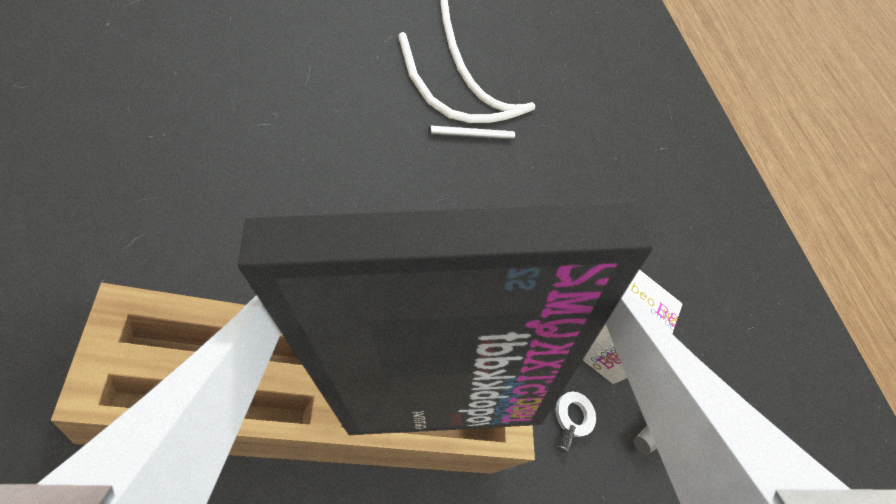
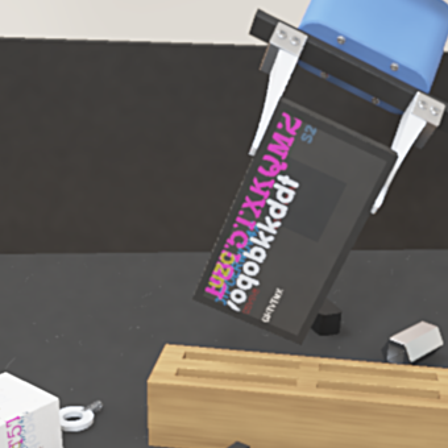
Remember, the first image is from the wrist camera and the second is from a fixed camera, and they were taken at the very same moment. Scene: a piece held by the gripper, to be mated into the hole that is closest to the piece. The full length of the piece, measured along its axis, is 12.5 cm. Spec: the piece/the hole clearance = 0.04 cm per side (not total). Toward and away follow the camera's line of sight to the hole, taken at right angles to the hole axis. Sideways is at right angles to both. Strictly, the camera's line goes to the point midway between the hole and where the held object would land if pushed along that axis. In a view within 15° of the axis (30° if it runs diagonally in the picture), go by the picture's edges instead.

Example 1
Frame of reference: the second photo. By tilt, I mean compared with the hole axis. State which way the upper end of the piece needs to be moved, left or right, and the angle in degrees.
Left, 21 degrees
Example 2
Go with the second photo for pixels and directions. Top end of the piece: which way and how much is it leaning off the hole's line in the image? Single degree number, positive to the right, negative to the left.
21°
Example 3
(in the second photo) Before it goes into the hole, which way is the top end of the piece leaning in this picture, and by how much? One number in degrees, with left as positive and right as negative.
-21°
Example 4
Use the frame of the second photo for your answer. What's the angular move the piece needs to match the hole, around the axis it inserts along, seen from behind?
3 degrees clockwise
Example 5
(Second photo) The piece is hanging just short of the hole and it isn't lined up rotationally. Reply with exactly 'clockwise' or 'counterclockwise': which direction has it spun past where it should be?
counterclockwise
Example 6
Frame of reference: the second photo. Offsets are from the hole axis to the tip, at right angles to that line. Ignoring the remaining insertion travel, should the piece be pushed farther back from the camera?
No.
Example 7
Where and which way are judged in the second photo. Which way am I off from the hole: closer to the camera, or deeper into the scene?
Deeper into the scene.
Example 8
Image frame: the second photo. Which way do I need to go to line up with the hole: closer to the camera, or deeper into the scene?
Closer to the camera.
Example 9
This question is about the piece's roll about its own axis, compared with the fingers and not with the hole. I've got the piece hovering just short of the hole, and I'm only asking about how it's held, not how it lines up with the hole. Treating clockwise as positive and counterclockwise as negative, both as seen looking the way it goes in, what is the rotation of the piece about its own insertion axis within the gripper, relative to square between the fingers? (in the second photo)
-3°
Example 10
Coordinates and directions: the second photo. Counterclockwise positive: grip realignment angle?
-3°
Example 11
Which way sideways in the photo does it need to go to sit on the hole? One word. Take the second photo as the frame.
left
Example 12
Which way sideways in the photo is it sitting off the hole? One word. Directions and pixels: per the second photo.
right
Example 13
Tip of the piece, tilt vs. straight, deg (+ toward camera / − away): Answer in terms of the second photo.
-4°
